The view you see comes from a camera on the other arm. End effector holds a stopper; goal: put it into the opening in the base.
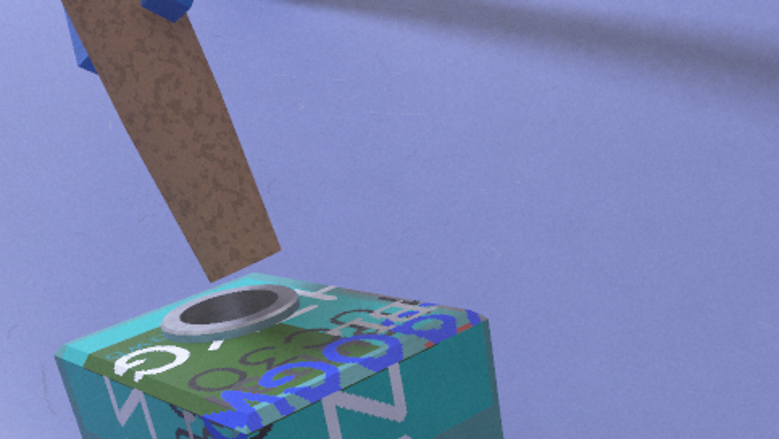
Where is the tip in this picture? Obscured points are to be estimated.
[246, 266]
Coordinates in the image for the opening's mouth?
[228, 306]
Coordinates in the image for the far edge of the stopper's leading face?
[247, 265]
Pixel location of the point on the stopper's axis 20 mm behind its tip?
[181, 128]
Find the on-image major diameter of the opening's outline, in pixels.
101
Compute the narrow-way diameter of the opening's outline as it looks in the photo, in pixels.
27
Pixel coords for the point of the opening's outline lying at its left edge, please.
[179, 317]
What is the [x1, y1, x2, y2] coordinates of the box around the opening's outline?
[179, 289, 278, 324]
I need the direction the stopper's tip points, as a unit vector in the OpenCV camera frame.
[0.41, 0.88, 0.25]
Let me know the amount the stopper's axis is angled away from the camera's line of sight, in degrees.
89
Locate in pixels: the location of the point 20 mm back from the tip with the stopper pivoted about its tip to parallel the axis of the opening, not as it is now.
[210, 118]
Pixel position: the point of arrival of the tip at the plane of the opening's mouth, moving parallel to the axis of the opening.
[252, 294]
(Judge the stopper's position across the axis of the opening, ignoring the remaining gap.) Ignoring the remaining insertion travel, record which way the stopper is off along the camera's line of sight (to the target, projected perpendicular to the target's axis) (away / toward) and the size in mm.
Away, 3 mm
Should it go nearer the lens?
Yes
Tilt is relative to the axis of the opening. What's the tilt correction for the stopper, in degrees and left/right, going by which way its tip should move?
12° left
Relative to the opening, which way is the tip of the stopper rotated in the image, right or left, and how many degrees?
Right, 12 degrees
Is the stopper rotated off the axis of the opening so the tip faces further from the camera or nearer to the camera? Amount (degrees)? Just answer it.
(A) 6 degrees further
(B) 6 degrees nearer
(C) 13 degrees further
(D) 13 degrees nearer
D
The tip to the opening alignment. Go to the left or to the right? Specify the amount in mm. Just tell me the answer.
4 mm left
